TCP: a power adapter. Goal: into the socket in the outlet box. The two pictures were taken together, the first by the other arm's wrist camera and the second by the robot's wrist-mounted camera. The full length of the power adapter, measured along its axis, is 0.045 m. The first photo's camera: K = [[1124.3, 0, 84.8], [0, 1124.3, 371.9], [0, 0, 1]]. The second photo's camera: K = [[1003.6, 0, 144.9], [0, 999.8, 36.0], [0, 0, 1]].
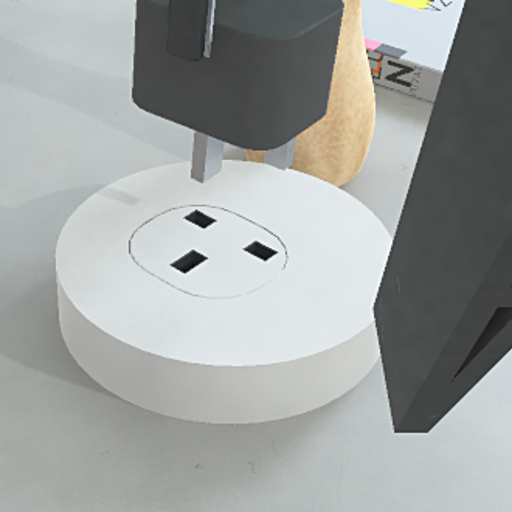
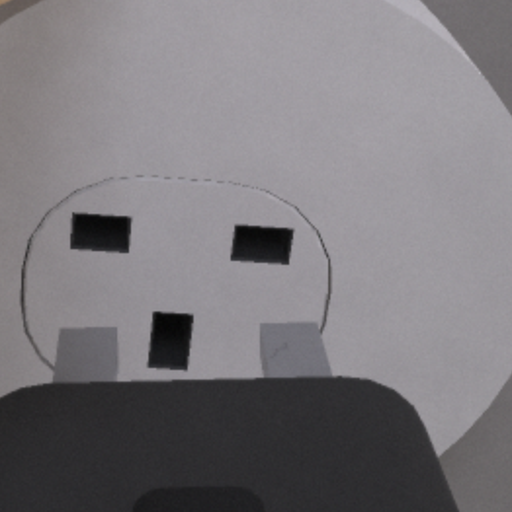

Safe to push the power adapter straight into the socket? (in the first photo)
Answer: Not yet. Tilt the power adapter's tail end 2 degrees left and 3 degrees toward the camera, pivoting on its tip. Twist it 6 degrees clockwise, as seen from its tail end. Shift the power adapter 3 mm left and 2 mm toward the camera. Then push it straight in.
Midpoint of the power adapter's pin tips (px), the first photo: (222,165)
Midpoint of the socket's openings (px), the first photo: (207,249)
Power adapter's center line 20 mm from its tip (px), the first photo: (229,94)
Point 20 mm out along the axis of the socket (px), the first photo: (210,188)
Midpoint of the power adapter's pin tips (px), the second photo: (189,409)
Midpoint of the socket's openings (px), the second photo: (175,297)
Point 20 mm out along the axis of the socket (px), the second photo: (178,396)
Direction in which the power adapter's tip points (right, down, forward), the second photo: [0.00, -0.30, 0.95]
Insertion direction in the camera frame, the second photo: [0.01, -0.36, 0.93]
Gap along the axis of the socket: 26 mm
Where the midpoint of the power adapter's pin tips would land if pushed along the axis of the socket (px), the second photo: (183,277)
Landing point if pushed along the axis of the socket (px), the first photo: (217,245)
